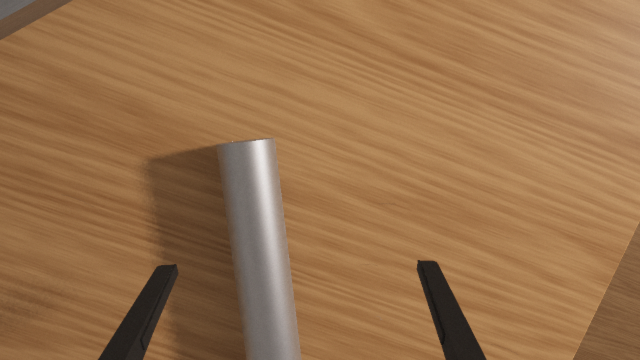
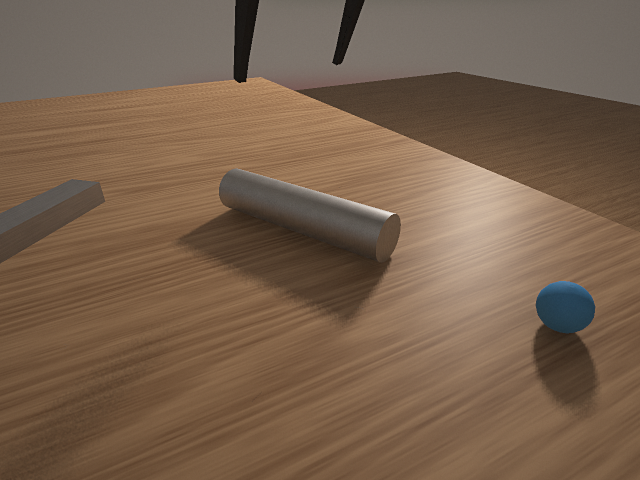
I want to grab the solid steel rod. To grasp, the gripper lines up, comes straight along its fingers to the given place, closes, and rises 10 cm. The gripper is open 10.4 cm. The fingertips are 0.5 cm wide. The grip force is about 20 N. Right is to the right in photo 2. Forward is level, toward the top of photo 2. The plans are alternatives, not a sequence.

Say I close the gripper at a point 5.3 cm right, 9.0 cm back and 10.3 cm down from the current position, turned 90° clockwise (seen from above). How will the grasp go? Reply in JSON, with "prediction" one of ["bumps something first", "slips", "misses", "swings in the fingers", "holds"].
{"prediction": "bumps something first"}

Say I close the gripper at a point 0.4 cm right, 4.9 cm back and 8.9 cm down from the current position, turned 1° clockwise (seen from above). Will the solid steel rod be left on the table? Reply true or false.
true
